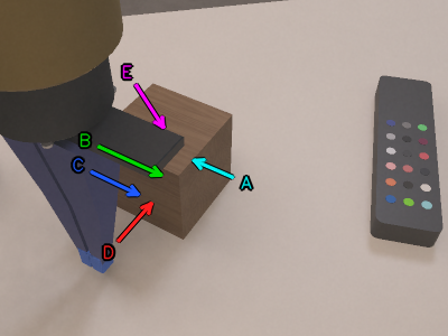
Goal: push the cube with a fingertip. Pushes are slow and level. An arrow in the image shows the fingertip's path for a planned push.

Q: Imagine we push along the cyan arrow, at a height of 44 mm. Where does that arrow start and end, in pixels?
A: From [232, 177] to [194, 160]

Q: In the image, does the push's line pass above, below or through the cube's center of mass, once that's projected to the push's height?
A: Through it

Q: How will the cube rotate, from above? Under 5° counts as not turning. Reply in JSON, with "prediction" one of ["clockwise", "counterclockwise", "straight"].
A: {"prediction": "straight"}
